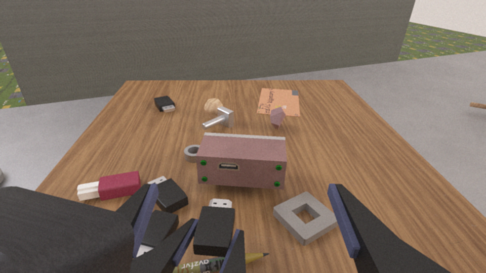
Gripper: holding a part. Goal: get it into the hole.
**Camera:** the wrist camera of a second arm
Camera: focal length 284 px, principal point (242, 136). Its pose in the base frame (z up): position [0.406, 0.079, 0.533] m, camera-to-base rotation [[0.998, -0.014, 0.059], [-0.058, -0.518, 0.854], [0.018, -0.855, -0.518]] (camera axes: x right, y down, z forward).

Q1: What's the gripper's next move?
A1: It's lined up and straight, so slide it straight in.

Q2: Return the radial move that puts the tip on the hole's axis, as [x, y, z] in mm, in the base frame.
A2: [-0.1, 0.0, -0.1]

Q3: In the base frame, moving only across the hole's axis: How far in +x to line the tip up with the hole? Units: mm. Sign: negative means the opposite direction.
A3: -0.1

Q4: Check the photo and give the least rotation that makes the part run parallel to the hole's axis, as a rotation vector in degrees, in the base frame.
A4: [0, 0, 0]

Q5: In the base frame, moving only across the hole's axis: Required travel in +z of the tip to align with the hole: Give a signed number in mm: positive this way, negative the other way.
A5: -0.1
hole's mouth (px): (228, 166)
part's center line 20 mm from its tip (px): (215, 226)
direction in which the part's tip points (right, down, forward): [0.08, -0.51, 0.85]
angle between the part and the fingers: 11.3 degrees
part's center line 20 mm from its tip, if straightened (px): (215, 226)
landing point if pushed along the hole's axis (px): (228, 166)
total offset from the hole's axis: 0.1 mm
